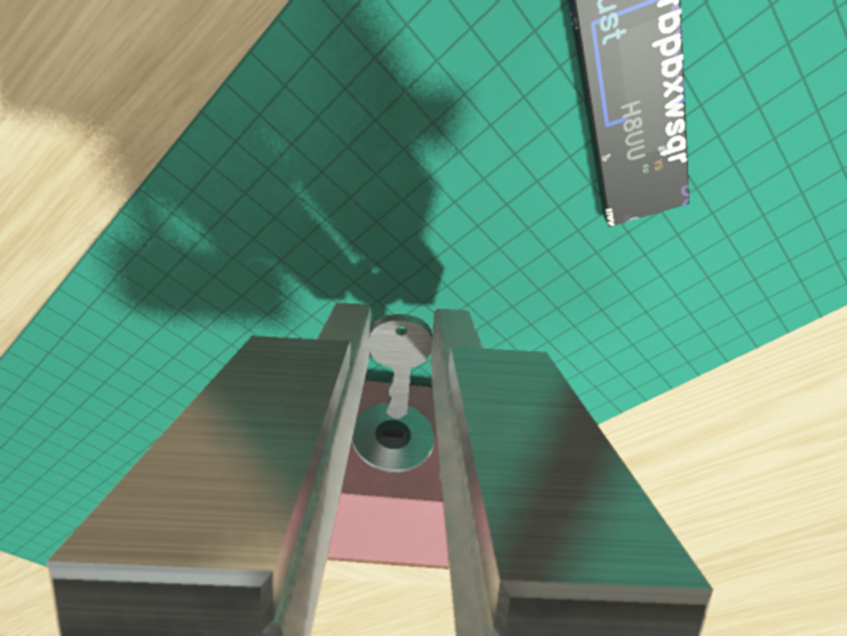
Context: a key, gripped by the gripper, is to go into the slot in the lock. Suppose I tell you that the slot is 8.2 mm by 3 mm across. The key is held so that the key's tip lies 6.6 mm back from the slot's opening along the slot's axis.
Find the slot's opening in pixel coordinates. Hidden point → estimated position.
[393, 434]
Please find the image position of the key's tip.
[396, 415]
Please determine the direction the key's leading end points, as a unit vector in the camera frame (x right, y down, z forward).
[-0.07, 0.76, 0.64]
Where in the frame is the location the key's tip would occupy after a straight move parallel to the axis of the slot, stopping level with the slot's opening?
[394, 426]
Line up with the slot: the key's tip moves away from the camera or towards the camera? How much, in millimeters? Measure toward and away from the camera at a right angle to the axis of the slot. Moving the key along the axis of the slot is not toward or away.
Towards, 3.5 mm
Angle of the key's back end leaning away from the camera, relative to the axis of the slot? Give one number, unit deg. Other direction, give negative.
-1
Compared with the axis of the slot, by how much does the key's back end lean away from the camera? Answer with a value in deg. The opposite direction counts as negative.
-1
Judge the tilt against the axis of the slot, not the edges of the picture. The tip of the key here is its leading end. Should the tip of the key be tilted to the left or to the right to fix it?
The tip should be tilted to the left.
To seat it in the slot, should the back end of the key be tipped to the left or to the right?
right
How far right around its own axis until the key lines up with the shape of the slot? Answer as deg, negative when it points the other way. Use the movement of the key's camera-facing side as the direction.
0
